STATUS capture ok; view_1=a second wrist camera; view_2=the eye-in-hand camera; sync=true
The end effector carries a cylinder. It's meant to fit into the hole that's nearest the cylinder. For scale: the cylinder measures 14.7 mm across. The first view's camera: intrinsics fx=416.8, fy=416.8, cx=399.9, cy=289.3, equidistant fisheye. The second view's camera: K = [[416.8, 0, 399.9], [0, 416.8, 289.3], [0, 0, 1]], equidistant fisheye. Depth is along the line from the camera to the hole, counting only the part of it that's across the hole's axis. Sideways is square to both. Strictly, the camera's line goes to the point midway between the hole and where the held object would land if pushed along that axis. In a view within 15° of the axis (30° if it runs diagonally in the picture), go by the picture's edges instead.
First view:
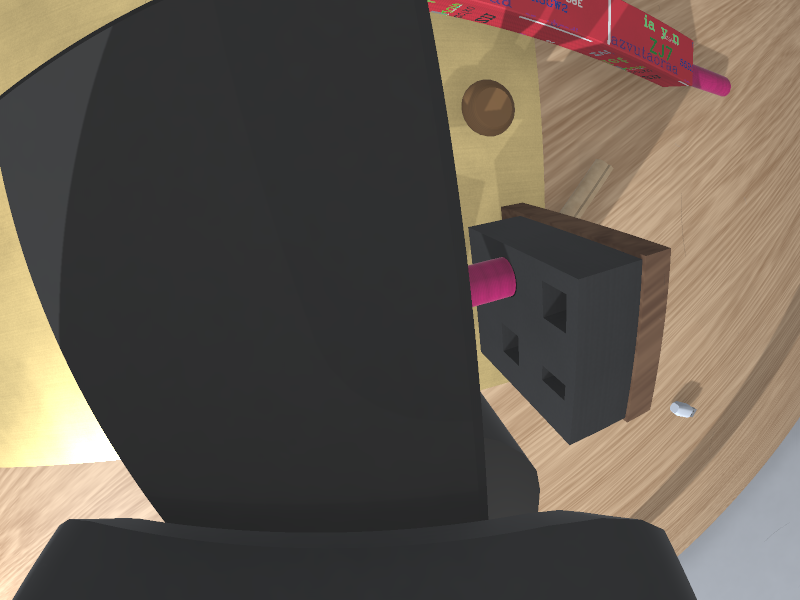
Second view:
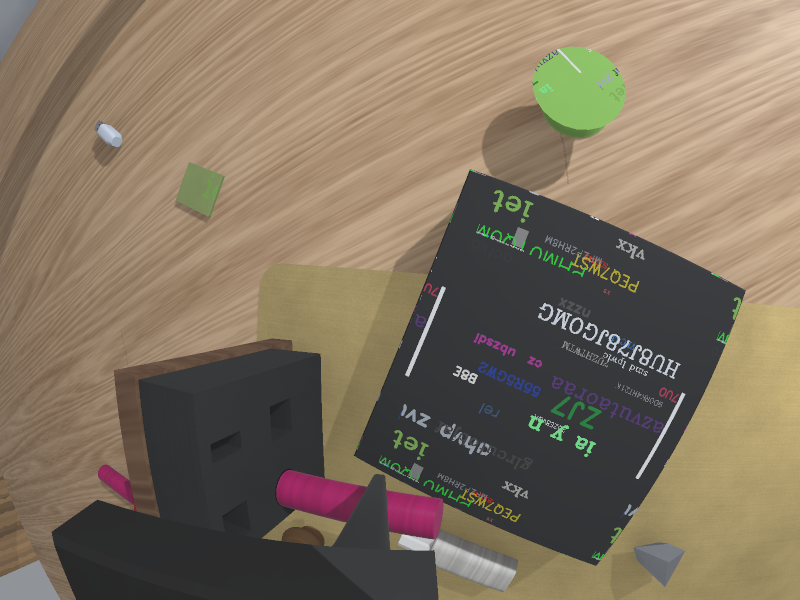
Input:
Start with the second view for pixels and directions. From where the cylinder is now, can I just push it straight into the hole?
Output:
Yes. It's lined up and straight, so slide it straight in.
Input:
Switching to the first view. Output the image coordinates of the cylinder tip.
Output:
(505, 276)
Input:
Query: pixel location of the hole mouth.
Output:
(506, 276)
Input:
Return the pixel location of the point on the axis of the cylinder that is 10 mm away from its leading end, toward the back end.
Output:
(481, 283)
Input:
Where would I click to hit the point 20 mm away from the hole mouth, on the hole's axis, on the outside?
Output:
(456, 290)
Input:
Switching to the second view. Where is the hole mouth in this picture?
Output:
(286, 487)
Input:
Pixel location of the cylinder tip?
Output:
(286, 488)
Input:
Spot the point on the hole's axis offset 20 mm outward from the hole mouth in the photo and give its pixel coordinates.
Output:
(332, 499)
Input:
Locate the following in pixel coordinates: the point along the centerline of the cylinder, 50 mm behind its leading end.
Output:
(413, 515)
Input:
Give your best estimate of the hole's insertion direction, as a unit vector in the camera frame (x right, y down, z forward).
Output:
[-0.95, -0.02, 0.31]
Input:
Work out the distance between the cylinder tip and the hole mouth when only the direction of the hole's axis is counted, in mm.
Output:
0.2 mm
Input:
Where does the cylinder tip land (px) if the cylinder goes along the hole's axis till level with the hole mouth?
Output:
(286, 487)
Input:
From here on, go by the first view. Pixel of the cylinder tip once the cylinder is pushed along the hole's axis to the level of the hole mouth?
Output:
(506, 276)
